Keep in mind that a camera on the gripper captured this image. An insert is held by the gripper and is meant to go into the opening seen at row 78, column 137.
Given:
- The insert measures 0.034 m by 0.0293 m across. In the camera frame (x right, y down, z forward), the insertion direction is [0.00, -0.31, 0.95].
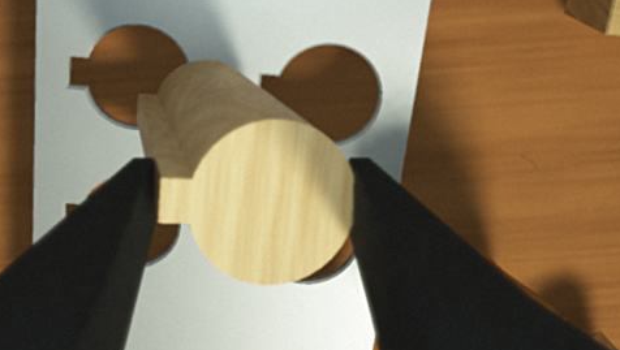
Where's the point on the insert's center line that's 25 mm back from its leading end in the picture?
x=217, y=126

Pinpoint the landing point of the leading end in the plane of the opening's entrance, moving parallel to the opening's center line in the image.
x=206, y=103

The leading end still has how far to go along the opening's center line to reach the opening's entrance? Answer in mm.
7.0 mm

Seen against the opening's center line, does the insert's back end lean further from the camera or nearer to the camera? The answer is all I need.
nearer

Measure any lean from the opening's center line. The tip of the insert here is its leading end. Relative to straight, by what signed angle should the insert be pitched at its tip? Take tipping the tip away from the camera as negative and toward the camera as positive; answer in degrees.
+11°

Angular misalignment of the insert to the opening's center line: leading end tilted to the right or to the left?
left

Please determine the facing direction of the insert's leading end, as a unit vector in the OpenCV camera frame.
[-0.18, -0.18, 0.97]

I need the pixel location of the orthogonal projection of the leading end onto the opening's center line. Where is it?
x=133, y=84
